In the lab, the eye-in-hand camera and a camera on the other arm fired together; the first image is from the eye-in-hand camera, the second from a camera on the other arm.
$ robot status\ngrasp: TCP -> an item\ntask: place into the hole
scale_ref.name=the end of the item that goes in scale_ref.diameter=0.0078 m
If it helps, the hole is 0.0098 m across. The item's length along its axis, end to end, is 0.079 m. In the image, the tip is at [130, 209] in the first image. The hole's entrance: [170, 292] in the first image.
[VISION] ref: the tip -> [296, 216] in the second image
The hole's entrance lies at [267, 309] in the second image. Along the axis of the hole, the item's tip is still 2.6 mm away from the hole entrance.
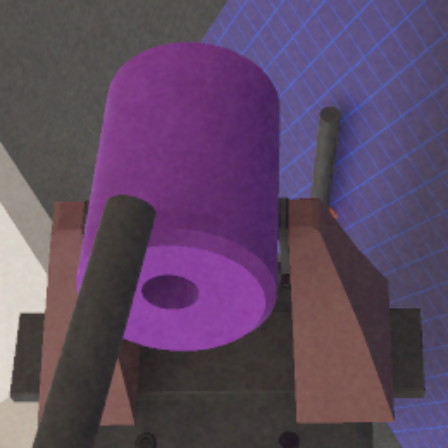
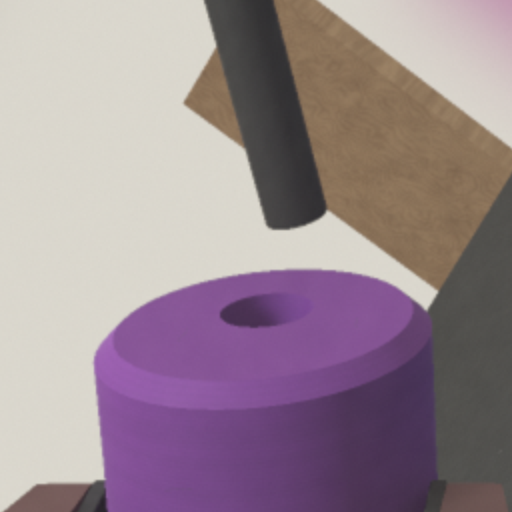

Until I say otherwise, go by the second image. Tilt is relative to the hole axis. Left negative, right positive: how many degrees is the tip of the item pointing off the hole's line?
10°
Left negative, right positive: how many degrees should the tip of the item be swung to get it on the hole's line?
-10°
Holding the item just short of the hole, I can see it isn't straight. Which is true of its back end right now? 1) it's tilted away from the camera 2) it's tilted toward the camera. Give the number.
2
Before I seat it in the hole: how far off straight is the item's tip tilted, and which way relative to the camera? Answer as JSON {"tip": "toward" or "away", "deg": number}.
{"tip": "away", "deg": 5}
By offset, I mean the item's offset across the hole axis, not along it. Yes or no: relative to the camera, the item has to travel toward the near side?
Yes
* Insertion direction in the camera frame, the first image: [-0.01, -0.75, 0.67]
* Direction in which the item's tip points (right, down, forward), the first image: [0.14, -0.82, 0.56]
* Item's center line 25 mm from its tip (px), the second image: [246, 29]
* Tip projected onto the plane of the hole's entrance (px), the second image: [298, 236]
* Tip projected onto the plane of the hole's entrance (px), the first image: [132, 196]
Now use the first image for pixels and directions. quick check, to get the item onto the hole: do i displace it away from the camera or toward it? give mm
away from the camera, 23.7 mm
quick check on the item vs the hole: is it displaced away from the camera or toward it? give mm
toward the camera, 23.7 mm
